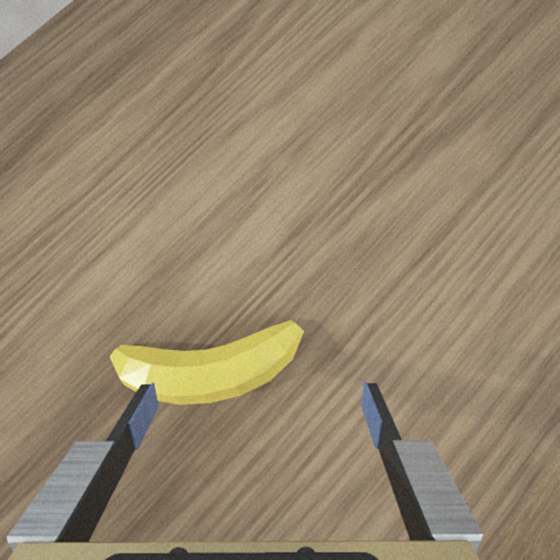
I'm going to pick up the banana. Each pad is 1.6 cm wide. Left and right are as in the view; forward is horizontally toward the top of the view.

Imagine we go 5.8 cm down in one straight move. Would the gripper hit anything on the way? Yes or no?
Yes
